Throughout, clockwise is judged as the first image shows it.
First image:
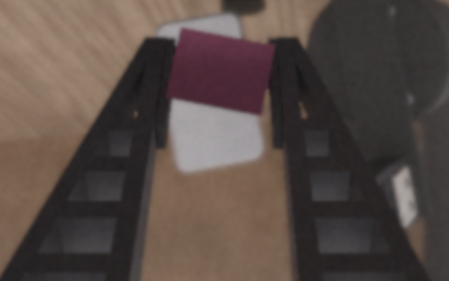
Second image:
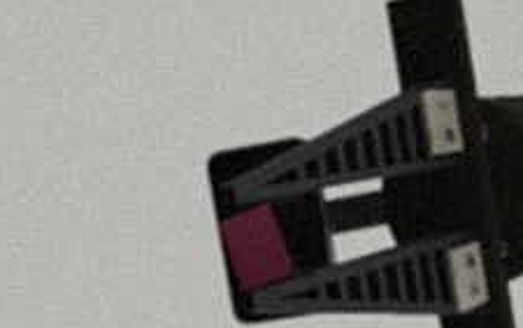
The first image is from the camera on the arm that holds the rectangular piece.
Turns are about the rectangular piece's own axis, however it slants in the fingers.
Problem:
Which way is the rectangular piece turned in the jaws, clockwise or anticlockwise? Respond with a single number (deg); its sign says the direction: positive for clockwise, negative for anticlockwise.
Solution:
+11
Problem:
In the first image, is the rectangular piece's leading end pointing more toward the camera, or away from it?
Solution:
Away
